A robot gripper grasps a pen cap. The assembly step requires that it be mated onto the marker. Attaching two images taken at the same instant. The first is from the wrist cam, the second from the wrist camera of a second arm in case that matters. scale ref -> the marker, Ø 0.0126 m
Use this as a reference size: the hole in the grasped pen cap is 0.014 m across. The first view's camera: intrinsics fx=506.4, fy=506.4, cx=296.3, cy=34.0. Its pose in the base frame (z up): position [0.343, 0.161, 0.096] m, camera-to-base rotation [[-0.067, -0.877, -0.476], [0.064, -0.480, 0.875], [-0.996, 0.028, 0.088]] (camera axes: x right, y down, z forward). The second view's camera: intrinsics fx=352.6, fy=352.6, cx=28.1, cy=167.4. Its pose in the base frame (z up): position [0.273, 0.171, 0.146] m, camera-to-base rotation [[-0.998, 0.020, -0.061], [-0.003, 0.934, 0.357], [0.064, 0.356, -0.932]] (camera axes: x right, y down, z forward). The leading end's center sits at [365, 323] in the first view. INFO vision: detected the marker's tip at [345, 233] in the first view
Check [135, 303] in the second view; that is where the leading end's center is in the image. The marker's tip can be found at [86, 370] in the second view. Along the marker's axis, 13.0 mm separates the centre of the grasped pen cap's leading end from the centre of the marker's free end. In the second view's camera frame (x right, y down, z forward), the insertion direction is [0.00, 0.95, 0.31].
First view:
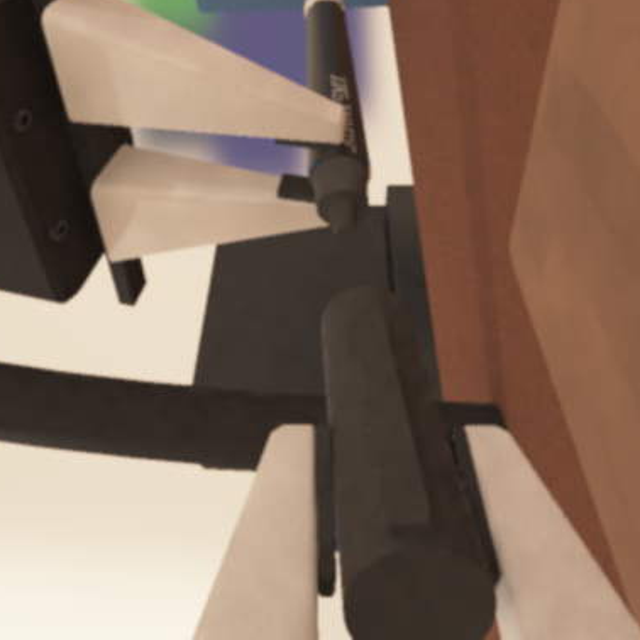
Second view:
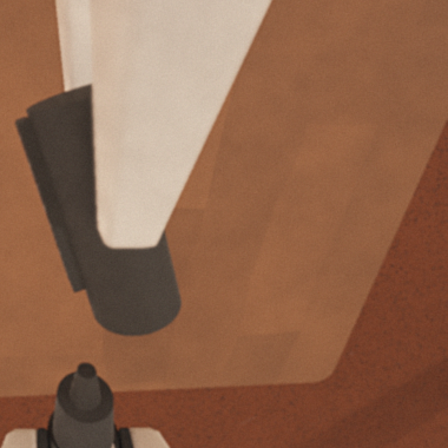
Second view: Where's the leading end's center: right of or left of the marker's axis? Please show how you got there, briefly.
Leading end at [135, 303], marker at [86, 370]
Gap along the axis ≈ 13.0 mm
Pushed straight on, it lands at [129, 356]
Its miss has a component of 41.7 px right
Scale that way ≈ 5.26 px/mm
Offset = 41.7 / 5.26 = 7.9 mm
Answer: right
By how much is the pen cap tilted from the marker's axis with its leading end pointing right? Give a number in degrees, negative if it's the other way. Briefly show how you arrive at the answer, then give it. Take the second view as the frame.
Leading end at [135, 303]
30 mm back along its center line: [94, 160]
If it were straight, that would be at [151, 152]
The difference has a component of 56.5 px left
At about 6.18 px/mm, that's 56.5 / 6.18 = 9.1 mm
Its back end leans asin(9.1 / 30) = 18° that way, so its leading end points right
Answer: +18
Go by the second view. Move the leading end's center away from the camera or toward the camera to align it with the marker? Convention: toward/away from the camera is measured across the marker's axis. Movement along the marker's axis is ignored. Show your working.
The second view: leading end at [135, 303], marker at [86, 370]
The first view: leading end at [365, 323], marker at [345, 233]
Let g be the gap along the axis, d the offset away from the second view's camera, and s the offset to the right in the second view
s ≈ 7.9 mm
In the second view it looks 12.6 mm out along the axis: 0.68 g + 0.73 d - 0.05 s = 12.6
In the first view it looks 2.3 mm across the axis (right is positive): 0.93 d - 0.38 s = 2.3
Solving: g = 13.0 mm, d = 5.7 mm
Answer: toward
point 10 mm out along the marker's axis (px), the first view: [349, 277]
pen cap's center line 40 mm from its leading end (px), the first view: [416, 591]
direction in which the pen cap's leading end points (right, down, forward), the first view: [-0.01, -0.18, 0.98]
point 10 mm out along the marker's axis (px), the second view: [89, 328]
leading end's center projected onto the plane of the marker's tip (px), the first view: [358, 263]
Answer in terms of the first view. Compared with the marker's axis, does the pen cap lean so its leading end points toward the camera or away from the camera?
away
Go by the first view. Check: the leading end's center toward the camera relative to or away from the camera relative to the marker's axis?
away
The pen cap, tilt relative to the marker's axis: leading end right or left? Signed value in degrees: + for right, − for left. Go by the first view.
-3
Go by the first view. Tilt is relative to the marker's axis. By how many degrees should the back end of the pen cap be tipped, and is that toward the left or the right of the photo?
3°, toward the left.
